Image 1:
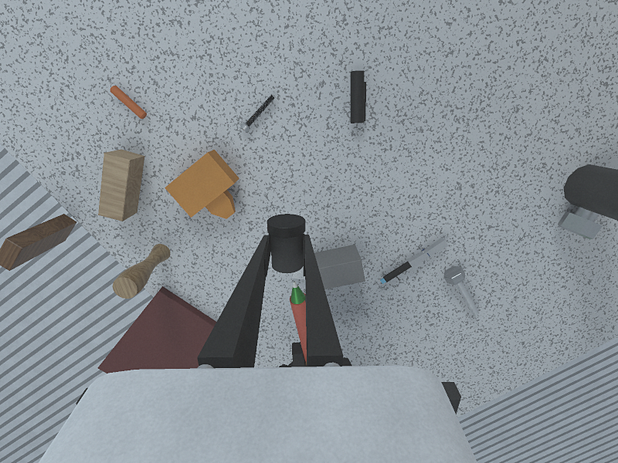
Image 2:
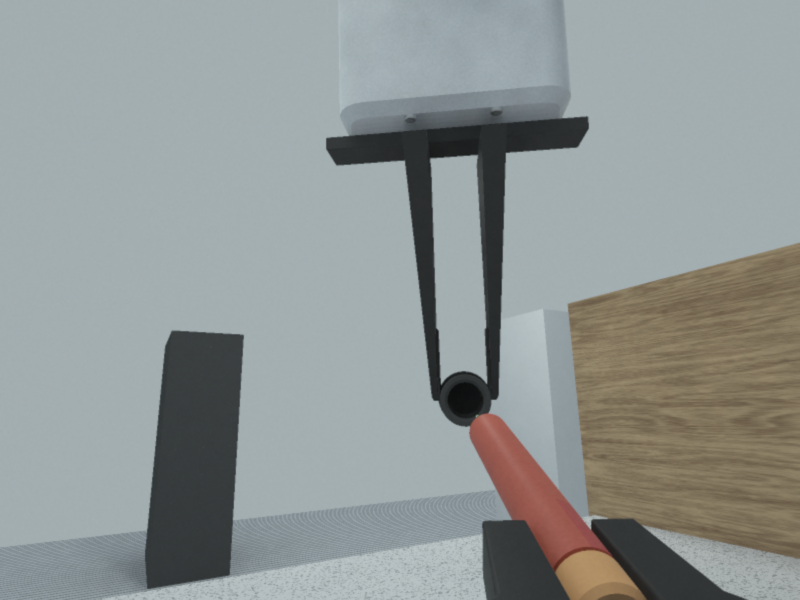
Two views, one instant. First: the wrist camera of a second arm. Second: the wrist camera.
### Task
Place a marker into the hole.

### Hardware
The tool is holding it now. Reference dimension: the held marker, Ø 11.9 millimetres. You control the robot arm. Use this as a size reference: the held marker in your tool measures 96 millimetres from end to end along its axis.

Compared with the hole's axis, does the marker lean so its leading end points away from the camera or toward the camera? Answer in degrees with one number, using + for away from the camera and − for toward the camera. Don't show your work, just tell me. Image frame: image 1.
-13
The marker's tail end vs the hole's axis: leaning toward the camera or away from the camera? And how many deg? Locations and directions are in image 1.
away, 13 degrees
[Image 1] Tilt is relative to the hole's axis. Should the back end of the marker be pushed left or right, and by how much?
Left, 9°
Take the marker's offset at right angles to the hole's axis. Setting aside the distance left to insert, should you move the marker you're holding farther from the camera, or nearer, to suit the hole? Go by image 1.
Nearer
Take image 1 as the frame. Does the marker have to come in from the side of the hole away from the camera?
Yes
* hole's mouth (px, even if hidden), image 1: [287, 265]
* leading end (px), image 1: [294, 281]
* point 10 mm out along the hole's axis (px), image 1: [288, 279]
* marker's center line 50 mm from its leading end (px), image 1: [305, 329]
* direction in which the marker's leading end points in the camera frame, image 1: [-0.14, -0.79, -0.59]
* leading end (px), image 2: [477, 416]
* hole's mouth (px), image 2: [465, 400]
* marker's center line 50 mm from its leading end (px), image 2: [519, 481]
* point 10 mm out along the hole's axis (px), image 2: [466, 401]
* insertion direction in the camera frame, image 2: [0.12, 0.16, 0.98]
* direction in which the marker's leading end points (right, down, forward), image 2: [-0.04, -0.06, 1.00]
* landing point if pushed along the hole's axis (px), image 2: [476, 413]
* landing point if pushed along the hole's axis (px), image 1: [293, 261]
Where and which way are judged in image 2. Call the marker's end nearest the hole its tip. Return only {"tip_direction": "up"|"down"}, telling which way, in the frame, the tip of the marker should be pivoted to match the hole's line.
{"tip_direction": "down"}
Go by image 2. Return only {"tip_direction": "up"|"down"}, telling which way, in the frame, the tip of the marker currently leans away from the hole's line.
{"tip_direction": "up"}
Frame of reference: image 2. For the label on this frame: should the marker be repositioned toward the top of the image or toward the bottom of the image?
Top
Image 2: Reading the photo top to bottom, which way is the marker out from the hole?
Toward the bottom
